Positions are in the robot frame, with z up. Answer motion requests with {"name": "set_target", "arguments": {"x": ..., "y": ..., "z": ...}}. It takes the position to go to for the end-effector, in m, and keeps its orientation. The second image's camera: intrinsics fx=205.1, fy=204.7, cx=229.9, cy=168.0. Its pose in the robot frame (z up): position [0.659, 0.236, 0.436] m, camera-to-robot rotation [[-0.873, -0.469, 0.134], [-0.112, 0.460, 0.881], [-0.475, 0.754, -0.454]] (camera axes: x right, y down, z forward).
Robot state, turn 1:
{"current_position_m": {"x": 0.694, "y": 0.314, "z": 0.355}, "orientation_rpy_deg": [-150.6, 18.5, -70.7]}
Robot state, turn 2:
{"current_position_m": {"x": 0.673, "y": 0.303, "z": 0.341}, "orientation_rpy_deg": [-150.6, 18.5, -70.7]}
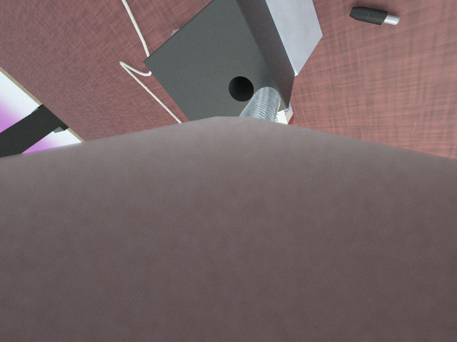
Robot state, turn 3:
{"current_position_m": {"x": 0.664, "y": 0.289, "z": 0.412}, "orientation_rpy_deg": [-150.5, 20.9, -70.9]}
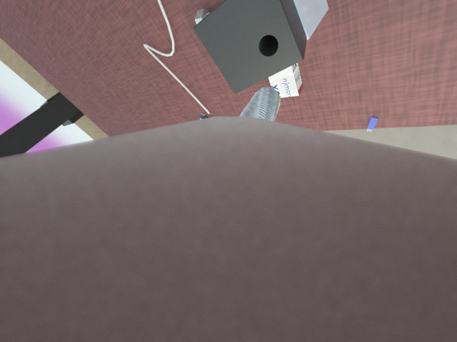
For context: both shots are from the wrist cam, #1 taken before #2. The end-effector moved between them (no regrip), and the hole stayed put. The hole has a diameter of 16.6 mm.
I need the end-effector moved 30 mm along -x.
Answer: {"name": "set_target", "arguments": {"x": 0.634, "y": 0.289, "z": 0.412}}
